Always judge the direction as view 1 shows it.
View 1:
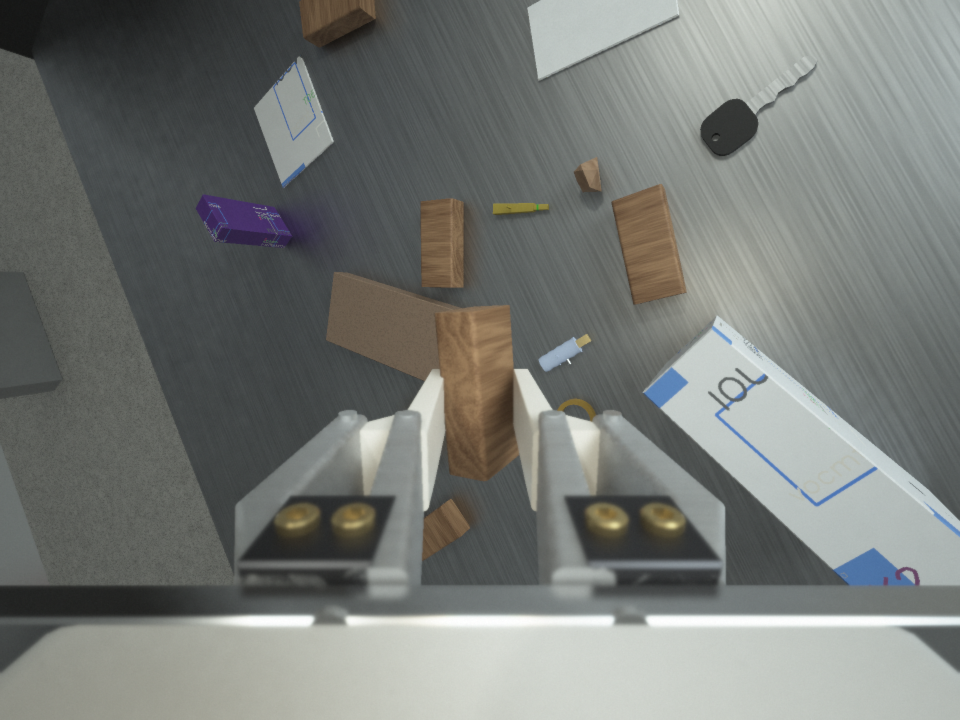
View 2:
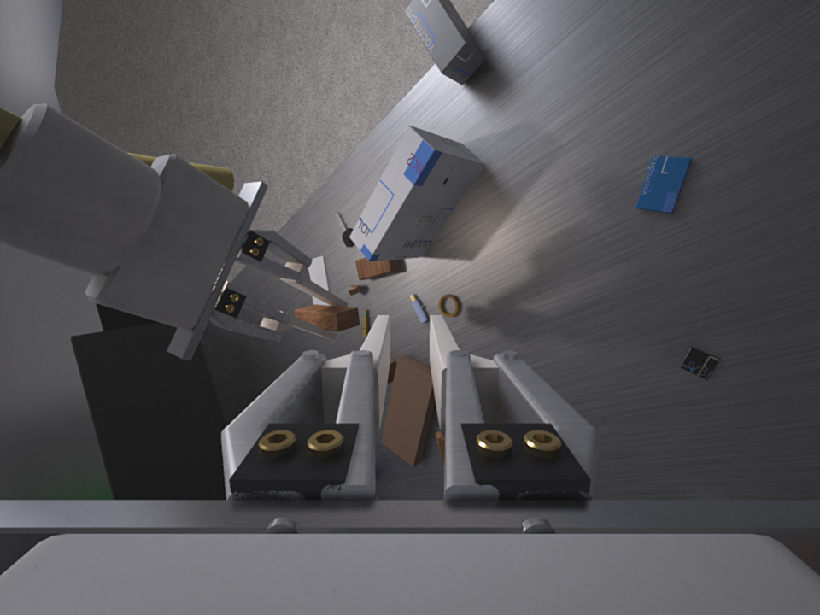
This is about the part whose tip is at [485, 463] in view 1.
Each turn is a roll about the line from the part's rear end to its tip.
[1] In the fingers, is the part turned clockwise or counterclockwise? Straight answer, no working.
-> Clockwise
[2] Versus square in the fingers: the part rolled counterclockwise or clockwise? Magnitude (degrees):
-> Clockwise, 31 degrees
